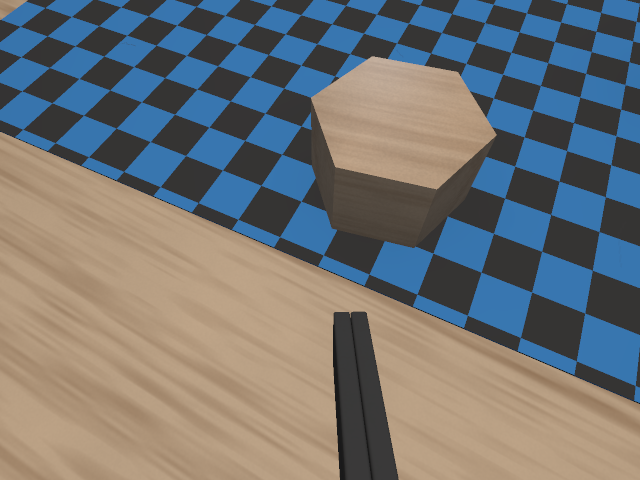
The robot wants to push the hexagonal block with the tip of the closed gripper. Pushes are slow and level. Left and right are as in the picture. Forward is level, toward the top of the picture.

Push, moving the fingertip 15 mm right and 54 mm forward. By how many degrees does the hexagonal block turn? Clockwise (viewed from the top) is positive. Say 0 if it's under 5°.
0
